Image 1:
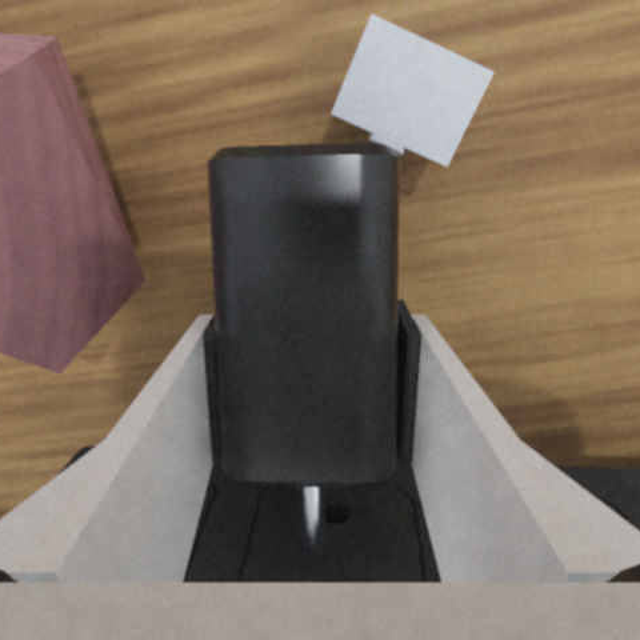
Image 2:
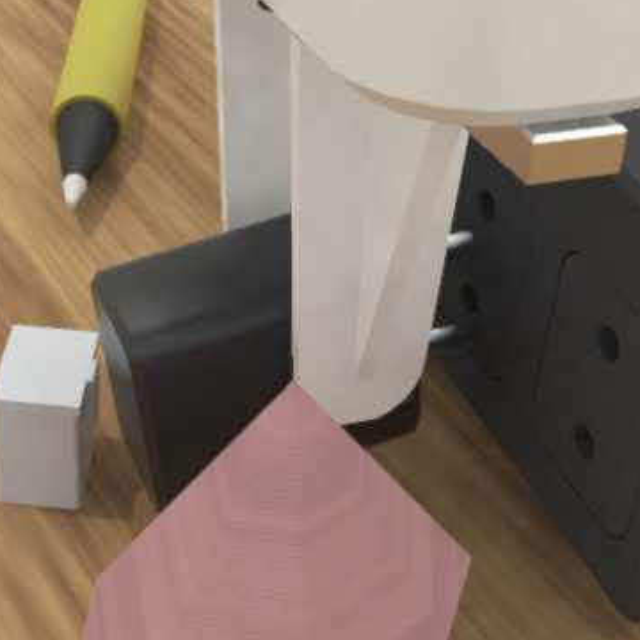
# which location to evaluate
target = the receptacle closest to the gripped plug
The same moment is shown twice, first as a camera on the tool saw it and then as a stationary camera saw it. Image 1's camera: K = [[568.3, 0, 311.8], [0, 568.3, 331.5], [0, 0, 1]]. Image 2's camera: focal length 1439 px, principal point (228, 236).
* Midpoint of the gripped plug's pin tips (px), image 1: (316, 522)
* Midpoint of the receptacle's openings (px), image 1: (333, 547)
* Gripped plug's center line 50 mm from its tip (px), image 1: (311, 240)
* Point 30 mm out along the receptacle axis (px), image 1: (336, 393)
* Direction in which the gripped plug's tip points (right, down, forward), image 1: [0.02, 0.98, 0.20]
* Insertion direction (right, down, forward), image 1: [0.00, 0.93, 0.36]
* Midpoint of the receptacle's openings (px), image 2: (477, 254)
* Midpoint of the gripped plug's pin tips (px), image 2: (472, 284)
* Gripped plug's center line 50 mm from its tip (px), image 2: (197, 374)
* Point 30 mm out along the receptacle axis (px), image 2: (314, 278)
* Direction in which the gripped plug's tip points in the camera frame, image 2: [0.93, -0.28, 0.22]
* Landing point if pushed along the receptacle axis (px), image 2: (483, 283)
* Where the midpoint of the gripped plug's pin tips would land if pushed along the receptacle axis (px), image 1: (316, 532)

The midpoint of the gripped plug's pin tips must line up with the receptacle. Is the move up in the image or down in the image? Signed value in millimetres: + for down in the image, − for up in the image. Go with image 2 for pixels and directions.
-5

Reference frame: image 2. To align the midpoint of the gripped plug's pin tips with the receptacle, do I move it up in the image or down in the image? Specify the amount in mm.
Up, 5 mm

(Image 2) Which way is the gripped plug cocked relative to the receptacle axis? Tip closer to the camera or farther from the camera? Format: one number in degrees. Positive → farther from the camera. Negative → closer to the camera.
-5

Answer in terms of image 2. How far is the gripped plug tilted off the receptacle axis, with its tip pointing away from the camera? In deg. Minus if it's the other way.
-5

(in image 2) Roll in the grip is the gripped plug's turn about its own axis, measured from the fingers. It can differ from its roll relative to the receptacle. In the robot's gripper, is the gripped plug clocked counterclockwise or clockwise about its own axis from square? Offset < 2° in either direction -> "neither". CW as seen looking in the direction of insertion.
Clockwise

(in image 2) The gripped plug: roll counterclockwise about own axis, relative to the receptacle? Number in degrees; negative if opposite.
0

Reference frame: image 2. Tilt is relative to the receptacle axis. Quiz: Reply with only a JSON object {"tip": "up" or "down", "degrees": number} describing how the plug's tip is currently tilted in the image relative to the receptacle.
{"tip": "up", "degrees": 9}

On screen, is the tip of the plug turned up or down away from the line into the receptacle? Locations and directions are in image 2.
up

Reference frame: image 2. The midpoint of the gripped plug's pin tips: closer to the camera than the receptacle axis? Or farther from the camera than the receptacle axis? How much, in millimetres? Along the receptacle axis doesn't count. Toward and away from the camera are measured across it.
0 mm
